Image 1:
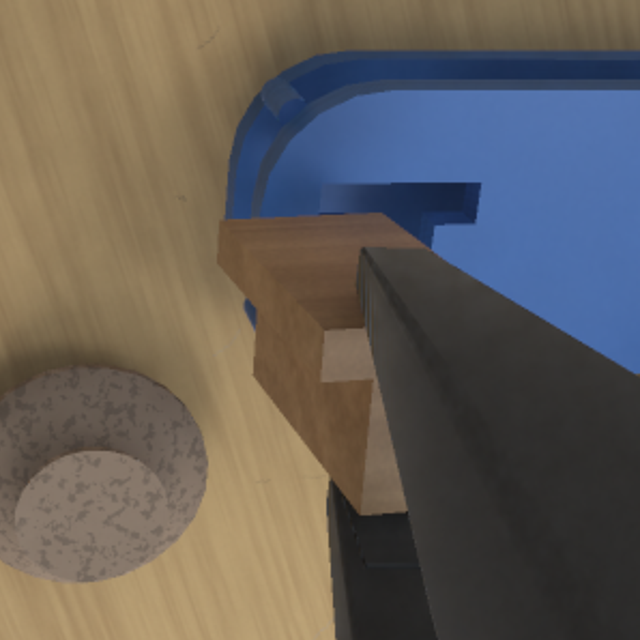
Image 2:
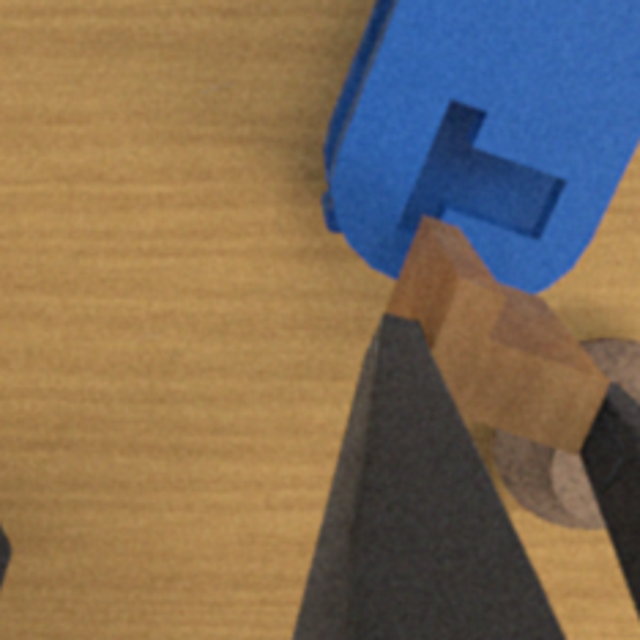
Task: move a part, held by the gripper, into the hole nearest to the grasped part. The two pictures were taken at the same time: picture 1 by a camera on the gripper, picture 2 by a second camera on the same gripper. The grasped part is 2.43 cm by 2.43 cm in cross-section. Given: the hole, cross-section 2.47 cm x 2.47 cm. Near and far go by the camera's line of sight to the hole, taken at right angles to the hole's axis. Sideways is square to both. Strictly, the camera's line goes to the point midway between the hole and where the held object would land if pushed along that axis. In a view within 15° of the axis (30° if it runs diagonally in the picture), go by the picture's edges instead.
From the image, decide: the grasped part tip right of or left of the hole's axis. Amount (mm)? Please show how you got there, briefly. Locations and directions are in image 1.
Tip at (295,296), hole at (392,258)
Gap along the axis ≈ 10.7 mm
Pushed straight in, it lands at (277,266)
Its miss has a component of 115.2 px left
Scale that way ≈ 6.41 px/mm
Offset = 115.2 / 6.41 = 18.0 mm
Answer: 18.0 mm left
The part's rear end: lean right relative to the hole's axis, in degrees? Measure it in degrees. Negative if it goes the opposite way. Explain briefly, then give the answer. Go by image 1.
Tip at (295,296)
20 mm back along its center line: (348,351)
If it were straight, that would be at (333,360)
The difference has a component of 14.5 px right
At about 7.46 px/mm, that's 14.5 / 7.46 = 1.9 mm
Its rear end leans asin(1.9 / 20) = 5° that way, so its tip points left
Answer: 5
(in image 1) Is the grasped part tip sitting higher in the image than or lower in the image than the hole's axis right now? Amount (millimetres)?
0.4 mm lower
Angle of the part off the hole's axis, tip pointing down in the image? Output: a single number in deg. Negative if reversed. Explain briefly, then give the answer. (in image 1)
Tip at (295,296)
20 mm back along its center line: (348,351)
If it were straight, that would be at (333,360)
The difference has a component of 8.1 px up in the image
At about 6.83 px/mm, that's 8.1 / 6.83 = 1.2 mm
Its rear end leans asin(1.2 / 20) = 3° that way, so its tip points down in the image
Answer: 3
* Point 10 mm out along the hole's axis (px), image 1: (414,285)
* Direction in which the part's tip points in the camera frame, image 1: [-0.21, -0.31, 0.93]
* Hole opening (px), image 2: (488,188)
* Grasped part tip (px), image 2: (463,304)
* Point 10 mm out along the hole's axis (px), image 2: (500,206)
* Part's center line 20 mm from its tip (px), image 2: (484,342)
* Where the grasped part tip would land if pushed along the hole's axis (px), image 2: (452,281)
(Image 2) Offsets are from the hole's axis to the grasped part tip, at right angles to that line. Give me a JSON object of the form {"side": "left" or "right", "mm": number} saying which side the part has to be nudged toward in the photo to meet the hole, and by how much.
{"side": "right", "mm": 13.1}
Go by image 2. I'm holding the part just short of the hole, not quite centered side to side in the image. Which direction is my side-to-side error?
Leftward.
